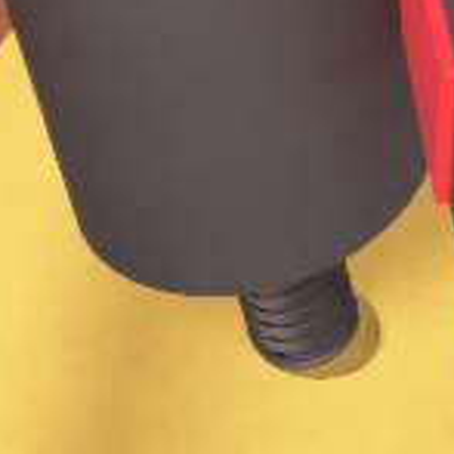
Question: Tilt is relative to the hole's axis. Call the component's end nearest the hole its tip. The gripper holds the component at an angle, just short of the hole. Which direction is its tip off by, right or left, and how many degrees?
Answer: Right, 14 degrees

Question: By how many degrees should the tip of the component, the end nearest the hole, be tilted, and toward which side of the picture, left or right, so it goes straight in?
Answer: 14° to the left

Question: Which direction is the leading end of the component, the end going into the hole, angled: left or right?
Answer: right

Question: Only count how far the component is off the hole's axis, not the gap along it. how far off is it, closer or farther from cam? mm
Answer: closer, 1.5 mm

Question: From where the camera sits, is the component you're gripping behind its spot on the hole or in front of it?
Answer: In front

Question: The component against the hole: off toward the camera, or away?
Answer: toward the camera

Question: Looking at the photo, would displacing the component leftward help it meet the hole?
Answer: No
